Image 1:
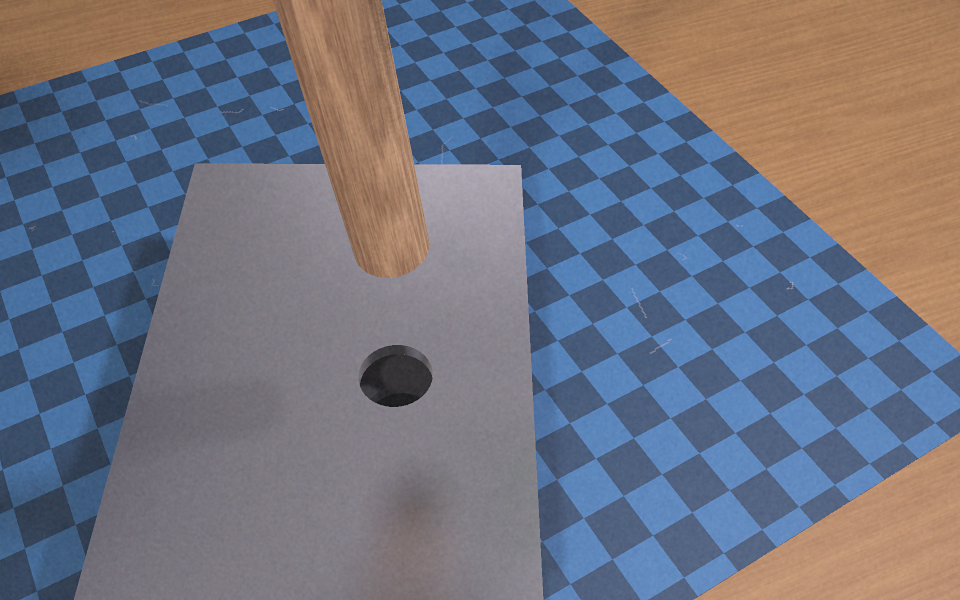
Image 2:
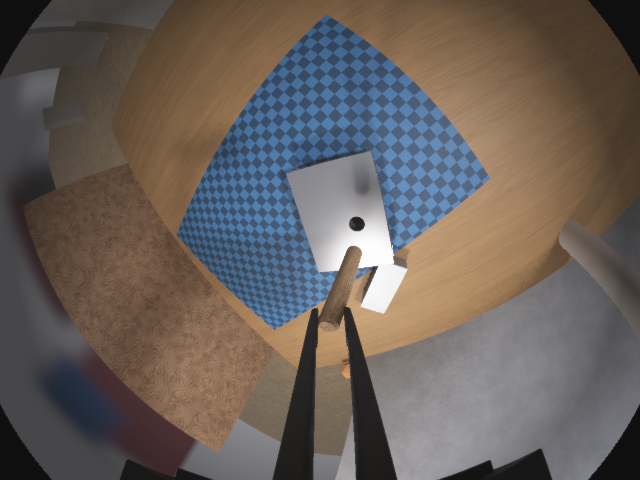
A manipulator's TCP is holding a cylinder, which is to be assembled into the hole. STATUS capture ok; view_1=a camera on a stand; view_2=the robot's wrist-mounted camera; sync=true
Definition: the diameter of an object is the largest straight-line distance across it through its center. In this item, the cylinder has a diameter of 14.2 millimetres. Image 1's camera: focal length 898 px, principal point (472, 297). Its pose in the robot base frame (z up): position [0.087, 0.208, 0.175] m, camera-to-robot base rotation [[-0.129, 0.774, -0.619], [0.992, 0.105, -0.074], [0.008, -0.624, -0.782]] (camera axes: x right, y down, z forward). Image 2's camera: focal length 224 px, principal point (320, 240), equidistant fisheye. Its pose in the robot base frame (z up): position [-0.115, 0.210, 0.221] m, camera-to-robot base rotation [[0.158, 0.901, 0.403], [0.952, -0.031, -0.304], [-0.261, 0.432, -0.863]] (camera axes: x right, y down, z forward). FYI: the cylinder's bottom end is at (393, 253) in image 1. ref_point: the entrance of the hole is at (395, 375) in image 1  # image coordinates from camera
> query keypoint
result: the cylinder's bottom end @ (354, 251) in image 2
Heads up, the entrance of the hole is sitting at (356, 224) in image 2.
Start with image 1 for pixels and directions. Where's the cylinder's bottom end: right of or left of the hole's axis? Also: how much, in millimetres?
2.0 mm right

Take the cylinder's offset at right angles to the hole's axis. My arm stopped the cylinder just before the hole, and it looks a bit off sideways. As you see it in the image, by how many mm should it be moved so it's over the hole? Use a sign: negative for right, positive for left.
+2.0 mm

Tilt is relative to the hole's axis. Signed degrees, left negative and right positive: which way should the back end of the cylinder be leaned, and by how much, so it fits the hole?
+6°

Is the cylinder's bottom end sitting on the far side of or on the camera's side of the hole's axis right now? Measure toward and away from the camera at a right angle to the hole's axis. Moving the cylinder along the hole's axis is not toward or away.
Camera's side

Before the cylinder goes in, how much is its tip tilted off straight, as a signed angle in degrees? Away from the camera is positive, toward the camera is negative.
+4°
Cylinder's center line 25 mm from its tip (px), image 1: (370, 163)
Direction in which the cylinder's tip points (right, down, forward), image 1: [0.08, 0.55, 0.83]
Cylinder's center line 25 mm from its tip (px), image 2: (348, 268)
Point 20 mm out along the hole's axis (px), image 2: (354, 231)
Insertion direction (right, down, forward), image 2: [0.26, -0.43, 0.86]
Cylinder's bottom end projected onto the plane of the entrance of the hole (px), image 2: (360, 228)
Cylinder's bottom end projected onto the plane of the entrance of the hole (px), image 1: (406, 397)
